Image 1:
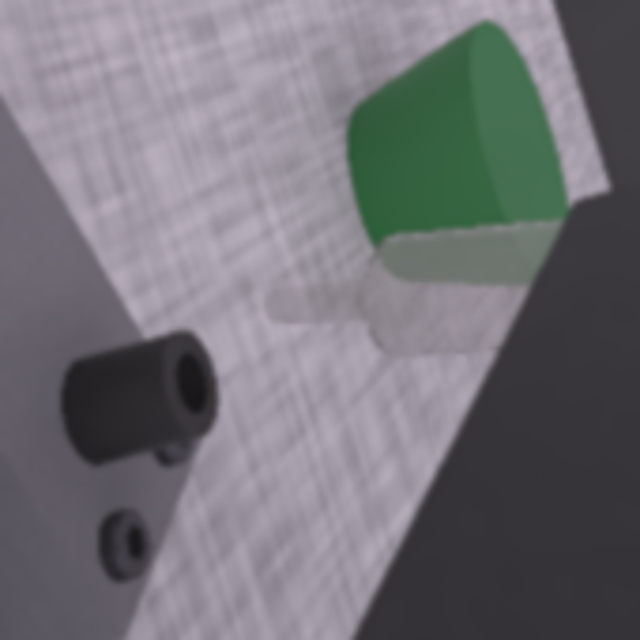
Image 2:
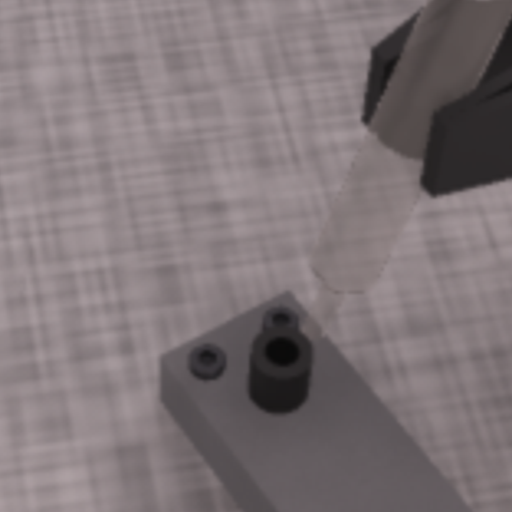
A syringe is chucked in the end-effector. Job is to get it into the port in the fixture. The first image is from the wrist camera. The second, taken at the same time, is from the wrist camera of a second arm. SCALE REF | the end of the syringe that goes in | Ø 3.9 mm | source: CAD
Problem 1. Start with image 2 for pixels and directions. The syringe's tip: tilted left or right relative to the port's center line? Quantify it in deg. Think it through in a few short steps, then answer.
Tip at (312,333)
50 mm back along its center line: (448,49)
If it were straight, that would be at (345,81)
The difference has a component of 101.1 px right
At about 8.33 px/mm, that's 101.1 / 8.33 = 12.1 mm
Its tail end leans asin(12.1 / 50) = 14° that way, so its tip points left
So: 14° left
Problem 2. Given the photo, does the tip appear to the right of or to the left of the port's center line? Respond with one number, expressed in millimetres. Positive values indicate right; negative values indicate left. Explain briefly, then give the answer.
Tip at (312,333), port at (282,351)
Gap along the axis ≈ 11.0 mm
Pushed straight in, it lands at (306,376)
Its miss has a component of 27.3 px right
Scale that way ≈ 6.57 px/mm
Offset = 27.3 / 6.57 = 4.2 mm
So: 4.2
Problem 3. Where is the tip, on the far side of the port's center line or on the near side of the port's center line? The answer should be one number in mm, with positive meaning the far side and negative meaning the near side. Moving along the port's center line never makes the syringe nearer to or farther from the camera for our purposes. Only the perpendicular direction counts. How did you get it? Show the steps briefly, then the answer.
Image 2: tip at (312,333), port at (282,351)
Image 1: tip at (275,305), port at (192,383)
Let g be the gap along the axis, d the offset away from image 2's camera, and s the offset to the right in image 2
s ≈ 4.1 mm
In image 2 it looks 3.1 mm out along the axis: 0.58 g + 0.81 d - 0.01 s = 3.1
In image 1 it looks 8.0 mm out along the axis: 0.89 g - 0.05 d - 0.46 s = 8.0
Solving: g = 10.9 mm, d = -3.9 mm
So: -3.9
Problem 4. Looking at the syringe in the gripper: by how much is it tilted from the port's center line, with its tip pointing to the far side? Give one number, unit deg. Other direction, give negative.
-12
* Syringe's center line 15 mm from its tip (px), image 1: (419,295)
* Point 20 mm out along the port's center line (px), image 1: (399,325)
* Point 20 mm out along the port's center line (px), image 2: (291,269)
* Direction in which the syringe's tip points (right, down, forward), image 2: [-0.29, 0.63, 0.72]
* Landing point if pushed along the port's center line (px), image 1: (161,338)
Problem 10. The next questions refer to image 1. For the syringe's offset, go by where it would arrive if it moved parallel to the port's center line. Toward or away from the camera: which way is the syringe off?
Toward the camera
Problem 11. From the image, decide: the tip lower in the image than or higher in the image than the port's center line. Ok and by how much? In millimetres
4.5 mm higher
